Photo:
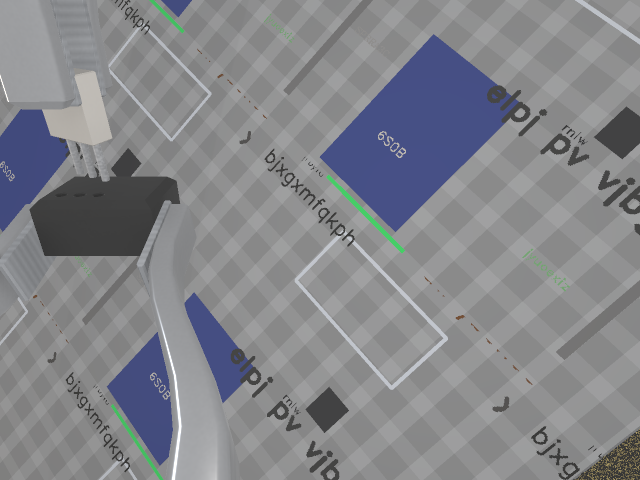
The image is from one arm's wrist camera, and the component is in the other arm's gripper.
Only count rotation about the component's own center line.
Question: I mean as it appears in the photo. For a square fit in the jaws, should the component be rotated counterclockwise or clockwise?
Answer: Counterclockwise
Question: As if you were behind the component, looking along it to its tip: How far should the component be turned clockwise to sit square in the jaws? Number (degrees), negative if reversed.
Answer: -26
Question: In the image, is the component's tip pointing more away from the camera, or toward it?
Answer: Away
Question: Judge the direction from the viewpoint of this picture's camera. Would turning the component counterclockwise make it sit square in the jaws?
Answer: Yes
